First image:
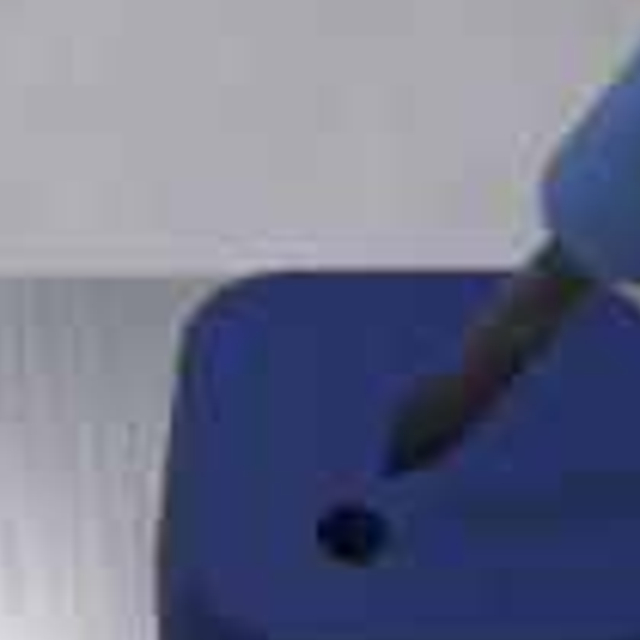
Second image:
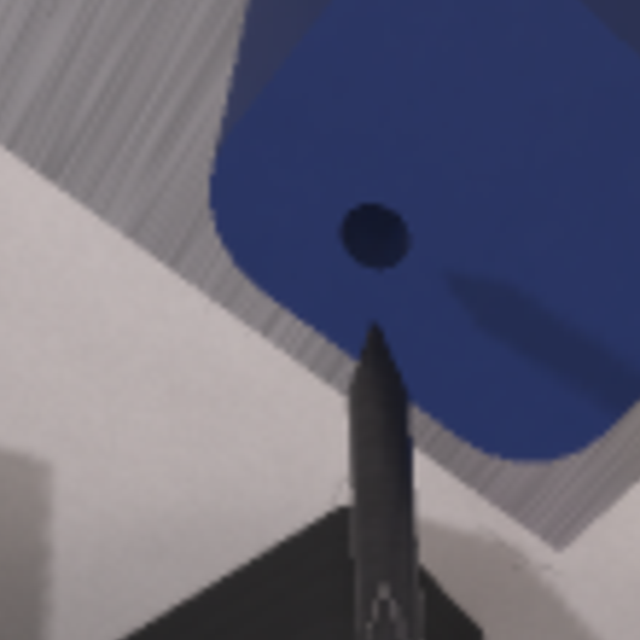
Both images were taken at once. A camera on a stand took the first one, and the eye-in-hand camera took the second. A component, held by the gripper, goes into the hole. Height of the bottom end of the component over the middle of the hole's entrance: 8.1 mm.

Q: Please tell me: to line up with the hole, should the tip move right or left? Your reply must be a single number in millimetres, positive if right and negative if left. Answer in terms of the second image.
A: -0.5
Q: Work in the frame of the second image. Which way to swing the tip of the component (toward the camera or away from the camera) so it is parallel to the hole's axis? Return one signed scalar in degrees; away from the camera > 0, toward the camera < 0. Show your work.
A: Tip at (374, 325)
20 mm back along its center line: (387, 592)
If it were straight, that would be at (354, 527)
The difference has a component of 66.9 px away from the camera
At about 14.1 px/mm, that's 66.9 / 14.1 = 4.7 mm
Its back end leans asin(4.7 / 20) = 14° that way, so its tip points toward the camera
=> 14
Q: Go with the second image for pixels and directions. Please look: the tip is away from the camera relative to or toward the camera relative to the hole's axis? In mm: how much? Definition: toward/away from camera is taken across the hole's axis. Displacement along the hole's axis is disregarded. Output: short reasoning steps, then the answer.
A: The second image: tip at (374, 325), hole at (375, 237)
The first image: tip at (387, 473), hole at (353, 533)
Let g be the gap along the axis, d the offset away from the second image's camera, and s the offset to the right in the second image
s ≈ 0.5 mm
In the second image it looks 5.0 mm out along the axis: 0.49 g + 0.87 d = 5.0
In the first image it looks 3.9 mm out along the axis: 0.53 g - 0.61 d + 0.59 s = 3.9
Solving: g = 8.1 mm, d = 1.2 mm
=> 1.2 mm away
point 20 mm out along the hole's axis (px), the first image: (393, 348)
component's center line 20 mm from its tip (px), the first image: (516, 327)
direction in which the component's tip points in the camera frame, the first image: [-0.18, 0.32, 0.93]
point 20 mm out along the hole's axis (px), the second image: (355, 420)
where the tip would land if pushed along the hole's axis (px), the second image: (381, 256)
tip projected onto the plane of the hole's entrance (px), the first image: (371, 544)
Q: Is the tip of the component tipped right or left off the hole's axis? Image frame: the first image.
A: left
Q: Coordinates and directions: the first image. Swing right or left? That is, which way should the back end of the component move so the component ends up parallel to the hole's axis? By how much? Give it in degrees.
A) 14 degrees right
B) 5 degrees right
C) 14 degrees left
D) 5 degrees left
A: C
